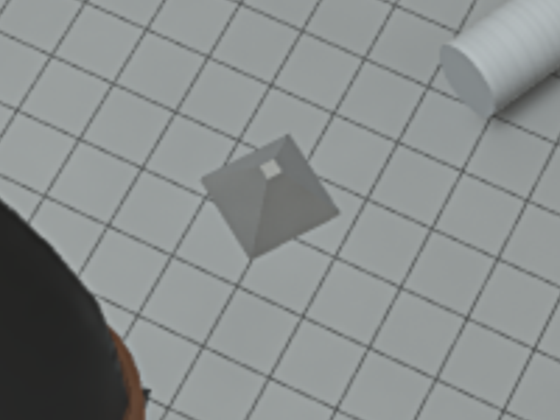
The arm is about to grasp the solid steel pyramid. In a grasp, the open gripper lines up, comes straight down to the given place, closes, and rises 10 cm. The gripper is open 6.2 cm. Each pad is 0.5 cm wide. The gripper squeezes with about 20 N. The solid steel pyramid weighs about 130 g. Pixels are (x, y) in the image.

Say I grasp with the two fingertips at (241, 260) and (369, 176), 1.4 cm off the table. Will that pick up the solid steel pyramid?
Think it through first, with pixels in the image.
Way in: clear.
Between the pads: nothing. They close 0.7 cm to the side of it.
Answer: No
